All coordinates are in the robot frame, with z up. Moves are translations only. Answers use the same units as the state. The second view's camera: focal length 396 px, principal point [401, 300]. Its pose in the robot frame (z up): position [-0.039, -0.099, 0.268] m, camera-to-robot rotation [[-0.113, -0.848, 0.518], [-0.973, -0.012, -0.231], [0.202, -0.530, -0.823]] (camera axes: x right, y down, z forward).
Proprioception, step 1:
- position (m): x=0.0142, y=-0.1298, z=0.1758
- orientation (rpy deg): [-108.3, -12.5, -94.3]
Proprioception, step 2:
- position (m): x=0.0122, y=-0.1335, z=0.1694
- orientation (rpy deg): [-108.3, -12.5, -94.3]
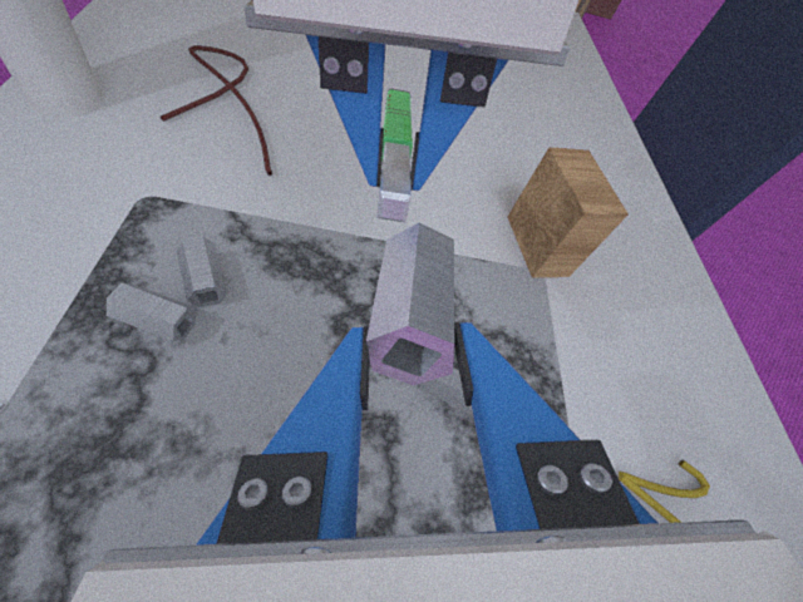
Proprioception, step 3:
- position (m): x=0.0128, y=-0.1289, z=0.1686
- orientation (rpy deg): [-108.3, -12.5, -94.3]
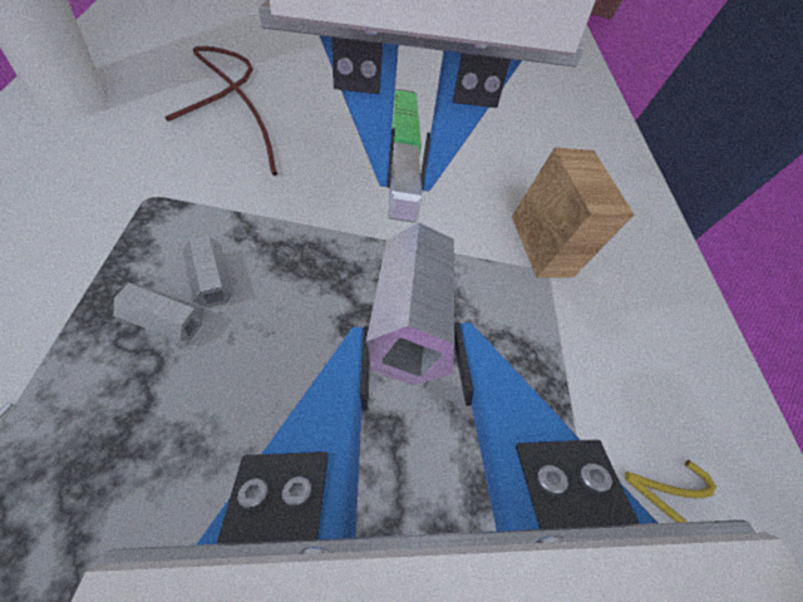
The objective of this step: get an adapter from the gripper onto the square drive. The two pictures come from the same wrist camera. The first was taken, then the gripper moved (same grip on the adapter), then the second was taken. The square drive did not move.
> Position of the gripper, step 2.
x=0.0122, y=-0.1335, z=0.1694

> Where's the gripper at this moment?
x=0.0128, y=-0.1289, z=0.1686
